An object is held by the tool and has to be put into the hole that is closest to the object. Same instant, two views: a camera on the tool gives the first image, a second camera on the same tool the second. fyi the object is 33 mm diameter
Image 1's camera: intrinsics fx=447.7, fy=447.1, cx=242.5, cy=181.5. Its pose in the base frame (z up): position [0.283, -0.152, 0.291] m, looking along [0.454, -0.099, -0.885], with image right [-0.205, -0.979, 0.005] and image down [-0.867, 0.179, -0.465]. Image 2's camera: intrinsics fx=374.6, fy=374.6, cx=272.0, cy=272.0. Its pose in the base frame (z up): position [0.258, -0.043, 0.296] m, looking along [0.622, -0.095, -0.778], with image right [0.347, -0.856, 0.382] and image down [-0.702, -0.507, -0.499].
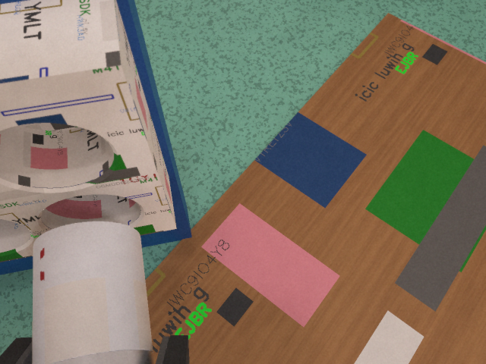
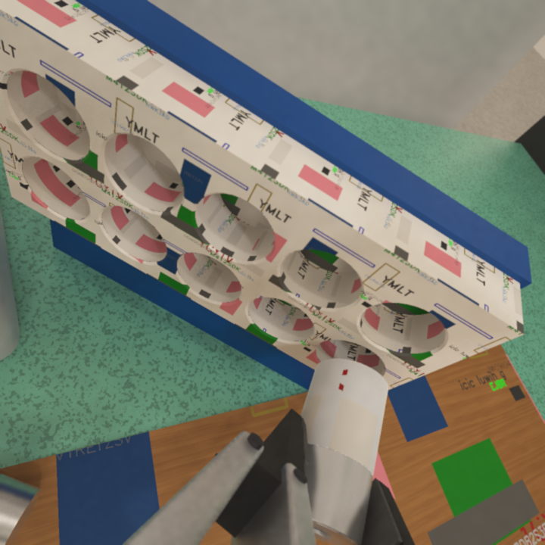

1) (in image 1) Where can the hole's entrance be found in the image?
(92,218)
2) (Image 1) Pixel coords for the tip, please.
(88,242)
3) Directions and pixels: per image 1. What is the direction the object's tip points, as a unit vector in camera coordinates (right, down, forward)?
[-0.20, -0.87, 0.45]
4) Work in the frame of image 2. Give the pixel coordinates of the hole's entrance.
(348,361)
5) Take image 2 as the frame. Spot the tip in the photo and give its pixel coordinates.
(351,378)
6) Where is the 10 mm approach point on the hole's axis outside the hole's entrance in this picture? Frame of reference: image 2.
(343,379)
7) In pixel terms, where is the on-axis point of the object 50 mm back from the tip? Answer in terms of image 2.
(321,496)
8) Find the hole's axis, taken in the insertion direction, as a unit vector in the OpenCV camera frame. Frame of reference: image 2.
[0.35, -0.70, 0.62]
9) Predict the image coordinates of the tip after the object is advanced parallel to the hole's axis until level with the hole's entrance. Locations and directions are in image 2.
(356,357)
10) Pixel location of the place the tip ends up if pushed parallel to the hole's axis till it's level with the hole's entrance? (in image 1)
(87,210)
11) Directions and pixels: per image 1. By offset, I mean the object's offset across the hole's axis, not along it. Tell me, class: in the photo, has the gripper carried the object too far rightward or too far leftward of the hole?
It has carried it too far leftward.
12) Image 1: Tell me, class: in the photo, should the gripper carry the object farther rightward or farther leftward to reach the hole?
It should carry it farther rightward.
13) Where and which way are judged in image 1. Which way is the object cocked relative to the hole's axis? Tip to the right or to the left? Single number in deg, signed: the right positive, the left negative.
0
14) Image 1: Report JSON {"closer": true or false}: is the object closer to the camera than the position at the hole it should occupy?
{"closer": true}
